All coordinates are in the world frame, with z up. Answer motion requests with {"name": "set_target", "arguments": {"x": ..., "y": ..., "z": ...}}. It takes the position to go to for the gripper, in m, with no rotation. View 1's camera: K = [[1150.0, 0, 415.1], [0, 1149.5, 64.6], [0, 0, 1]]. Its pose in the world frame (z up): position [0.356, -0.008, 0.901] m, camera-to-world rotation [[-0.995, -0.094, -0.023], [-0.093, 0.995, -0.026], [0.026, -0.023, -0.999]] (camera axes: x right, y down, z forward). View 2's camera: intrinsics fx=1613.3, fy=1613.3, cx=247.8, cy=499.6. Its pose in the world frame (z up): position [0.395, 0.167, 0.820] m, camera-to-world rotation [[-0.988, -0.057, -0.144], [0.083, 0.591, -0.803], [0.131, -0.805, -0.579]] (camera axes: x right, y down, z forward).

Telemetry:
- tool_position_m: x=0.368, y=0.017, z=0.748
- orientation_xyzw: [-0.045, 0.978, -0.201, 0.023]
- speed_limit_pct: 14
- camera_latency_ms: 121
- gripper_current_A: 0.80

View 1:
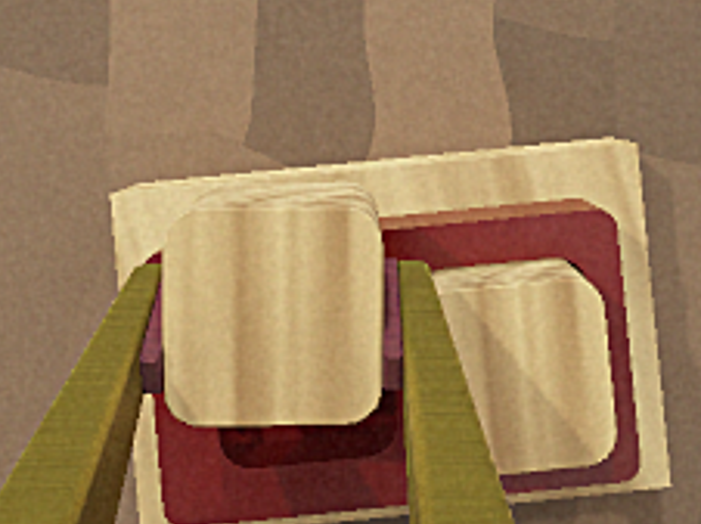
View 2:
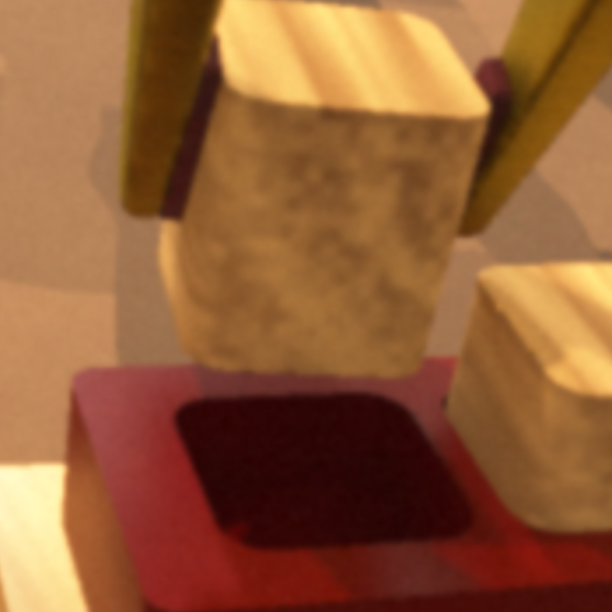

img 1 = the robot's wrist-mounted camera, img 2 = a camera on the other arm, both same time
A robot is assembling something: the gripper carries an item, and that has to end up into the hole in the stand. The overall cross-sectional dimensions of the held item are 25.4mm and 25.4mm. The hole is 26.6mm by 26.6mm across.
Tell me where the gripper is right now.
x=0.368, y=0.017, z=0.748
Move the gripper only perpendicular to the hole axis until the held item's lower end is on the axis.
{"name": "set_target", "arguments": {"x": 0.365, "y": 0.033, "z": 0.748}}
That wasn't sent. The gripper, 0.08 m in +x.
{"name": "set_target", "arguments": {"x": 0.448, "y": 0.017, "z": 0.748}}
